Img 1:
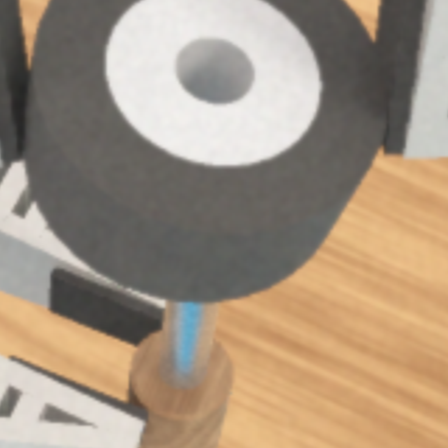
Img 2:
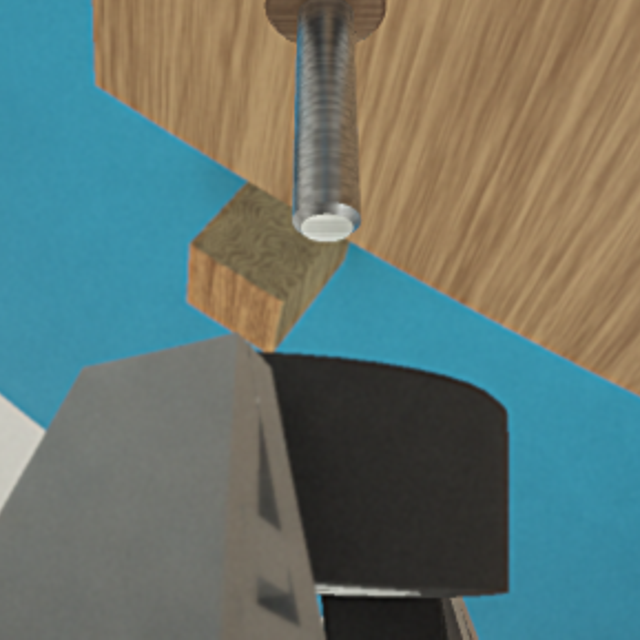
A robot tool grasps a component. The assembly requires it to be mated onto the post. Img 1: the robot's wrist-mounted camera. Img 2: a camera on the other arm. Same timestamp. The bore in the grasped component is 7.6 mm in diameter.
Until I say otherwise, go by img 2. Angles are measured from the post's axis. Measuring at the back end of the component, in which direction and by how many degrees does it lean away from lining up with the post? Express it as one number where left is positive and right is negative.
+4°

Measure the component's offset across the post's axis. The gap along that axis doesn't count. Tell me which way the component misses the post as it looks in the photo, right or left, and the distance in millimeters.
Left, 2.0 millimeters

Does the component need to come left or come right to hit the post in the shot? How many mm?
Right, 2.0 mm

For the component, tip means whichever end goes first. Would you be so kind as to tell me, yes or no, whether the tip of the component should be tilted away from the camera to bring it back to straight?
Yes

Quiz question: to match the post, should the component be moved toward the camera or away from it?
Away from it

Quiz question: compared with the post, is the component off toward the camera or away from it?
Toward it
